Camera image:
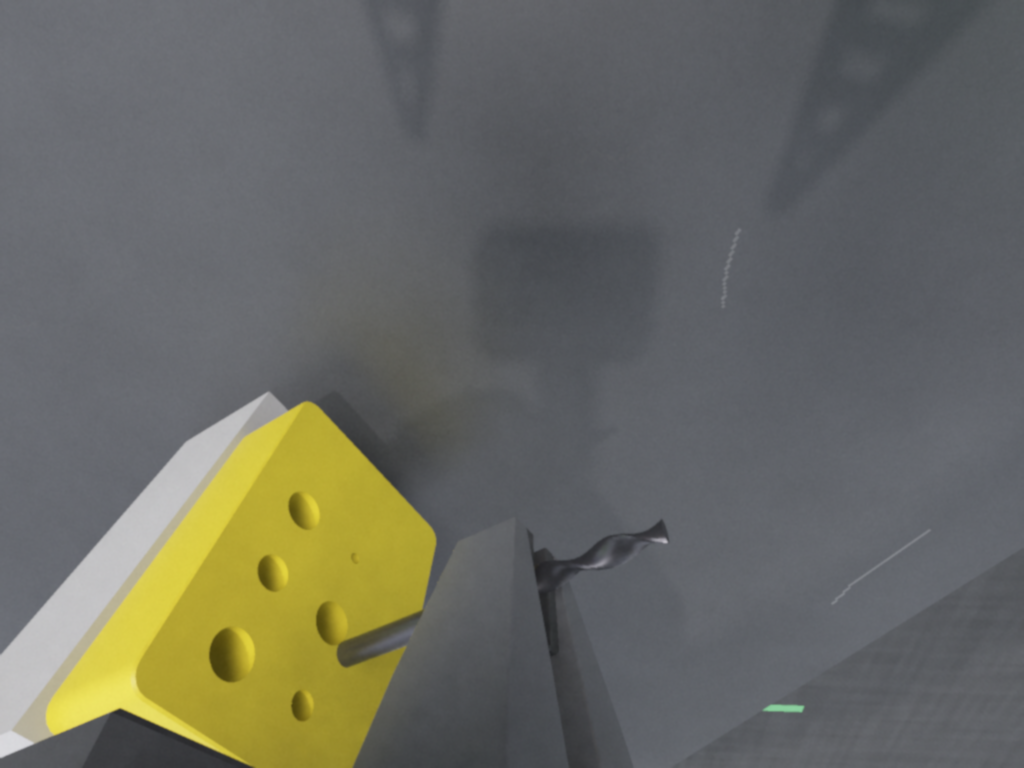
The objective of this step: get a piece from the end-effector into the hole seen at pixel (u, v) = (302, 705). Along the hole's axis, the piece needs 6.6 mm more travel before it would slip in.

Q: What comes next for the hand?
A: Move the piece 5.0 mm toward the bottom of the picture and 4.2 mm nearer to the camera. Then slide it straight in.
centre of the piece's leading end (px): (344, 654)
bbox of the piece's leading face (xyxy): [336, 644, 351, 665]
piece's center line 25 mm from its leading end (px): (467, 607)
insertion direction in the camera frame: [-0.84, 0.44, 0.31]
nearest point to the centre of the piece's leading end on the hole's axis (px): (333, 694)
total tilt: 1 degree
